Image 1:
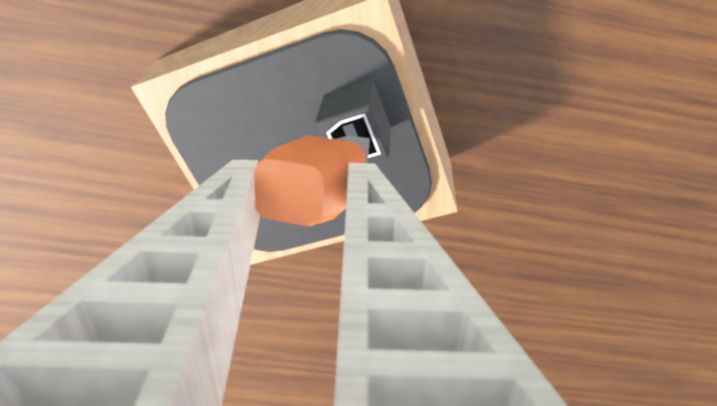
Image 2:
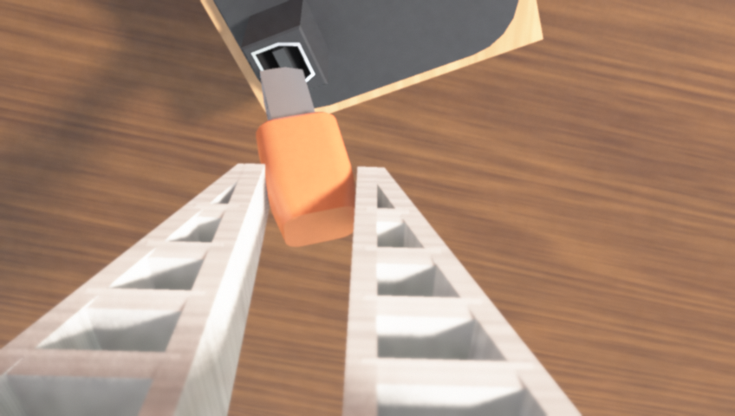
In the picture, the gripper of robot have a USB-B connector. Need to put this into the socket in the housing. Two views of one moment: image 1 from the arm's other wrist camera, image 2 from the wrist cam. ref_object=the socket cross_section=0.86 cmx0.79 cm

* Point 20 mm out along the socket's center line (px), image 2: (276, 127)
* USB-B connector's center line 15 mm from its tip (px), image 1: (323, 171)
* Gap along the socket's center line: 6 mm
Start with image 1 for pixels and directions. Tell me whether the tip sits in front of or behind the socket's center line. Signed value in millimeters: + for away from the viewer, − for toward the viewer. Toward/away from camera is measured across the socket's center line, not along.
0
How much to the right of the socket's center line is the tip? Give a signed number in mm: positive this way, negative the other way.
0
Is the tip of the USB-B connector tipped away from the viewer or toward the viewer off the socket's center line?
Away
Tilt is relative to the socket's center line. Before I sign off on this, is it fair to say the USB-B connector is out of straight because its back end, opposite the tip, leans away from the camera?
No
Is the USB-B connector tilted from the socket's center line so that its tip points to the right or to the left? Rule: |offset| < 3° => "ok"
Right
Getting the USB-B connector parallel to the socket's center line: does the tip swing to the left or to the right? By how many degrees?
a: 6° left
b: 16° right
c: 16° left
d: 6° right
c
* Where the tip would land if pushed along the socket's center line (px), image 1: (353, 141)
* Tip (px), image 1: (350, 155)
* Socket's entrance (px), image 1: (352, 140)
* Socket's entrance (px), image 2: (285, 67)
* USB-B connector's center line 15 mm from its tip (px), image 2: (300, 149)
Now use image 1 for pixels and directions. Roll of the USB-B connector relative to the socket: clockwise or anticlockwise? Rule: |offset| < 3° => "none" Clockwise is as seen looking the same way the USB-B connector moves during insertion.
Clockwise
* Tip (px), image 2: (282, 83)
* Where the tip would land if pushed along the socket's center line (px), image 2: (284, 66)
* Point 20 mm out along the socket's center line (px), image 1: (343, 192)
